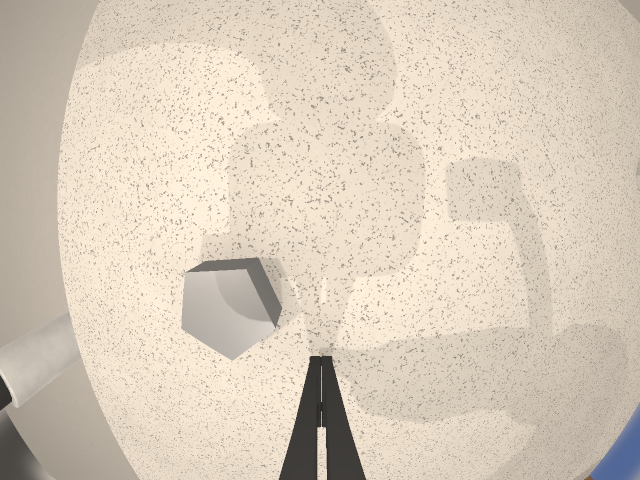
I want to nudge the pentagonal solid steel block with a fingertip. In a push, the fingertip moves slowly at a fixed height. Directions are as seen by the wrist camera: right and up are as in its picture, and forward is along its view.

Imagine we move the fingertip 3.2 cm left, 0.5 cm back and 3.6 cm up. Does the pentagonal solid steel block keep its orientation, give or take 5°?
No
